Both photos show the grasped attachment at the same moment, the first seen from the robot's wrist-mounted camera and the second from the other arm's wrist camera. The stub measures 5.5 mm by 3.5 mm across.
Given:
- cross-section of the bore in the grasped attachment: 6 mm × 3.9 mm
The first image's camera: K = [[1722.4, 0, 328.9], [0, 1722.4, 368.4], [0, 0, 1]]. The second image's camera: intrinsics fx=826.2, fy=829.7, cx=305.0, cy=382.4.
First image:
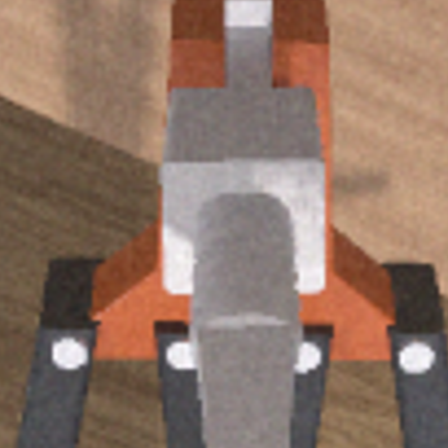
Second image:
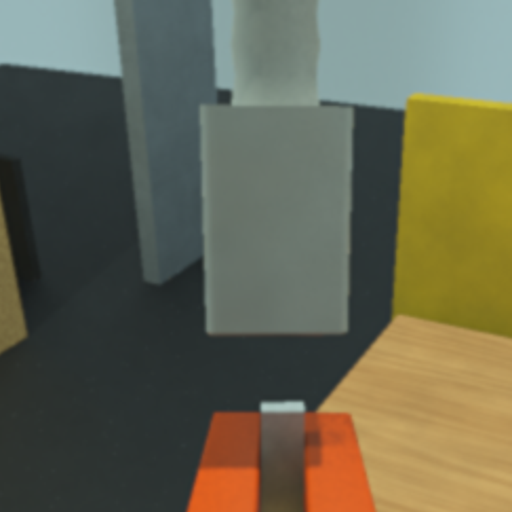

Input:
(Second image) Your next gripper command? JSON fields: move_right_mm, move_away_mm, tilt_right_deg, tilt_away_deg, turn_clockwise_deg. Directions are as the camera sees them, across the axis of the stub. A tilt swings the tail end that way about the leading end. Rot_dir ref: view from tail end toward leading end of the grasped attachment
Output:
{"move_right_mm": 0.8, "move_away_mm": 1.5, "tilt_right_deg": 0, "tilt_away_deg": 0, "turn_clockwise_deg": 0}
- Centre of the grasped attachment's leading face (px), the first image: (243, 146)
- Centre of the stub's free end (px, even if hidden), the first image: (249, 102)
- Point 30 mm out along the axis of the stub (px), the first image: (251, 191)
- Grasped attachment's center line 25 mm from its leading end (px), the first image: (244, 229)
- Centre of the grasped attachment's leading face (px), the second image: (276, 320)
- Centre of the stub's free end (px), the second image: (282, 407)
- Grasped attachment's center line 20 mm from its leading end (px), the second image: (275, 150)
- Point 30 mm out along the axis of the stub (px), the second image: (282, 164)
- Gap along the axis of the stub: 0.0117 m
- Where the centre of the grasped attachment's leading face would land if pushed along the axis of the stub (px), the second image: (276, 411)
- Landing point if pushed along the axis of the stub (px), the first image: (242, 114)
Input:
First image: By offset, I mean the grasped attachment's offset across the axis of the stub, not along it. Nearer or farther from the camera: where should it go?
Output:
nearer
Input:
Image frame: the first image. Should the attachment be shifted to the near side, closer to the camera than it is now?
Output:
Yes
